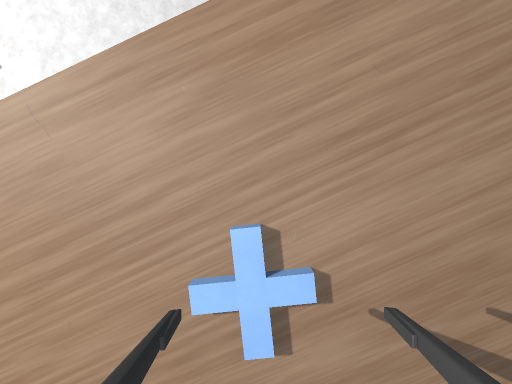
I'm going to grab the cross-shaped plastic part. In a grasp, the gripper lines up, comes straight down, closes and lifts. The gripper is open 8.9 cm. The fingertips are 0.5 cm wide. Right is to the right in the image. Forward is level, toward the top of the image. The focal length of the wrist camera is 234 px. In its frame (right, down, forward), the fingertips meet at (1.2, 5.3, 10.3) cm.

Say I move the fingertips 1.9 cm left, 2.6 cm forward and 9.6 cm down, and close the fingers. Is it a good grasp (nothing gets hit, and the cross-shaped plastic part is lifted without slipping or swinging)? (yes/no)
no
